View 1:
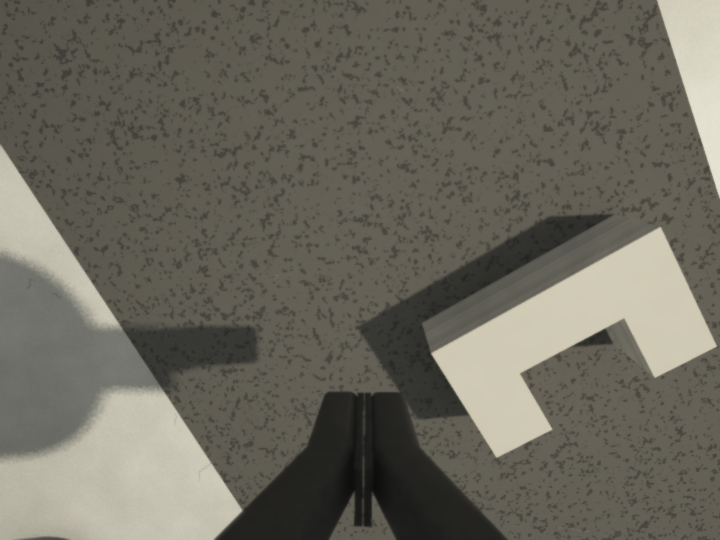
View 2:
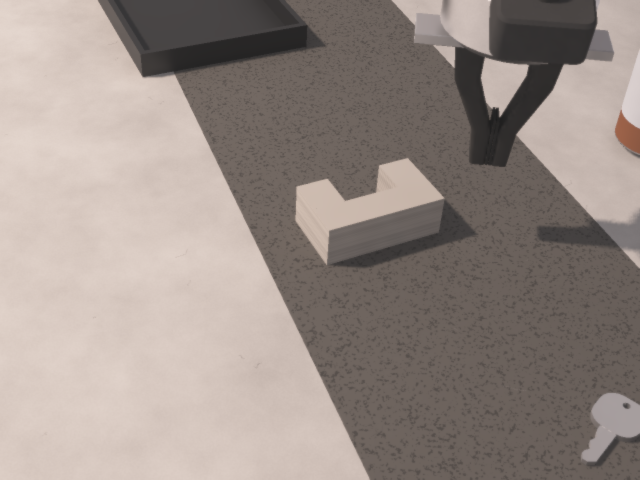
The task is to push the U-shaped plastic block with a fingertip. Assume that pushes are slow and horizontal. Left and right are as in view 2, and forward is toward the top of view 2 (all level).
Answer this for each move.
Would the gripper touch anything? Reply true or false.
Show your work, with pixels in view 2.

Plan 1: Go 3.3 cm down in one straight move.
Path of the gripper's tip: [487, 158] to [478, 203]
Height above the table: 5.5 cm to 2.2 cm
Nothing is in the way.
Answer: false
